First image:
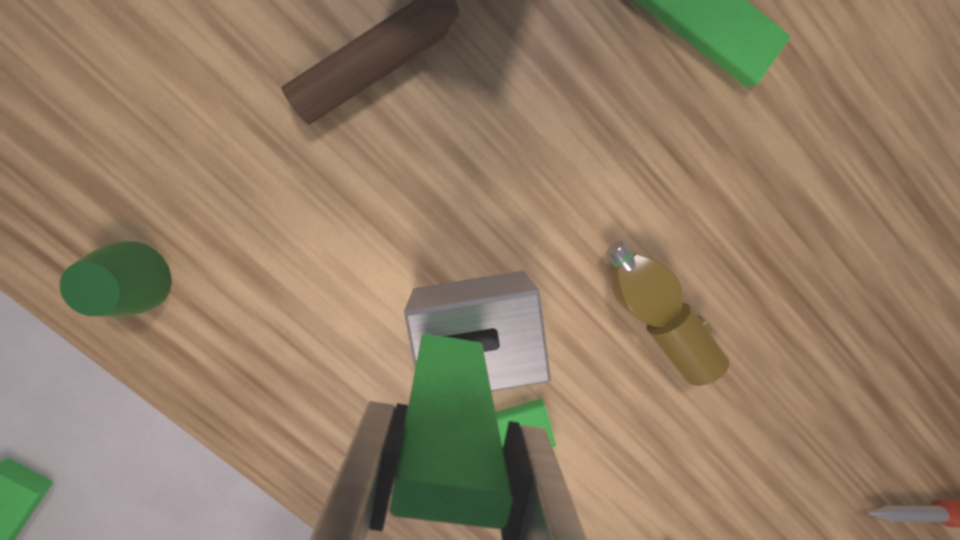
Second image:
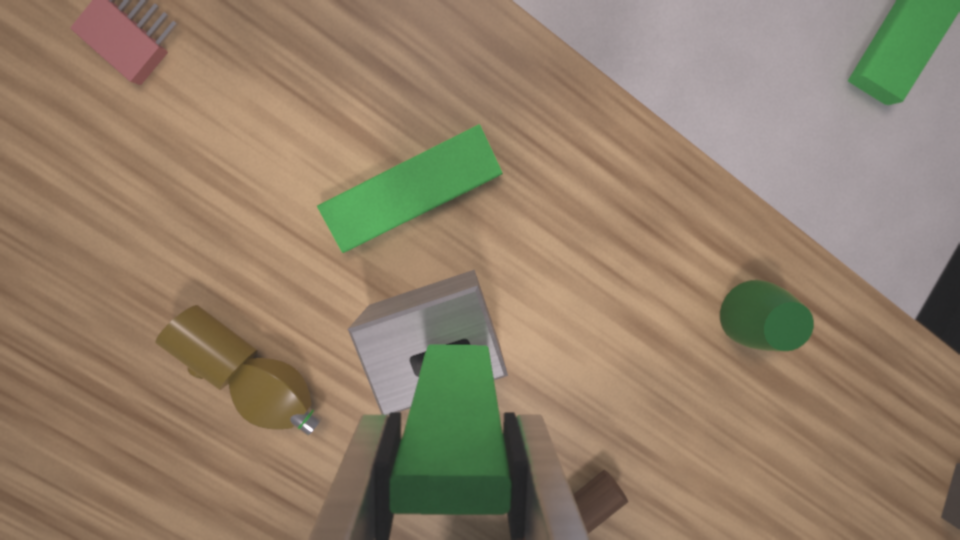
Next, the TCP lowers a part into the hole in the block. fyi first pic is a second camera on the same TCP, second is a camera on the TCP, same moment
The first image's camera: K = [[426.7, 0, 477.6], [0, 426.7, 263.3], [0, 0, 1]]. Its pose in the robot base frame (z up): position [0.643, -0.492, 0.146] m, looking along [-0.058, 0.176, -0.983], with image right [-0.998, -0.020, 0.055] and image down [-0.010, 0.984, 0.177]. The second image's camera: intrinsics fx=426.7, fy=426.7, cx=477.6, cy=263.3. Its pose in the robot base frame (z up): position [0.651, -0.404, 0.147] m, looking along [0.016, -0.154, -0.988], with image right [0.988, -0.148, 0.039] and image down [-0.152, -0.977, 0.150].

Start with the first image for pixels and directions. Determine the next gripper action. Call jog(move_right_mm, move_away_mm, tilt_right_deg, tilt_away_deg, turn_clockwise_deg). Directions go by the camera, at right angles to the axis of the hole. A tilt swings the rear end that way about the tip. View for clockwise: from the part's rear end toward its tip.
jog(4.9, -0.5, 0, -1, -20)
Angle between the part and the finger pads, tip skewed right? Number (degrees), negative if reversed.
-1
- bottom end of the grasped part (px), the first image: [450, 348]
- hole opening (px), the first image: [467, 343]
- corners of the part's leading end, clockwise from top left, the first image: [421, 333], [483, 343], [479, 363], [417, 353]
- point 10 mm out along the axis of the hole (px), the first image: [468, 357]
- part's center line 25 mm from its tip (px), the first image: [450, 391]
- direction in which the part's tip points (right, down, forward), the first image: [-0.06, -0.20, 0.98]
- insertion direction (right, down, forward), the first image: [-0.06, -0.18, 0.98]
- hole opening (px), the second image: [441, 357]
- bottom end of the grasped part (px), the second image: [457, 355]
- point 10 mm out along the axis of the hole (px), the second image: [440, 371]
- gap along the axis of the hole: 2.1 mm
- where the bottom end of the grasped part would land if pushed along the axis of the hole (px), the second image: [457, 353]
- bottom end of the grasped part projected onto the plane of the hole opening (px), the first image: [450, 345]
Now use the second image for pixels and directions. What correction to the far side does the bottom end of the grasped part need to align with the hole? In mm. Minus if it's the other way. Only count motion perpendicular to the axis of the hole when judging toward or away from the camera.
+1.7
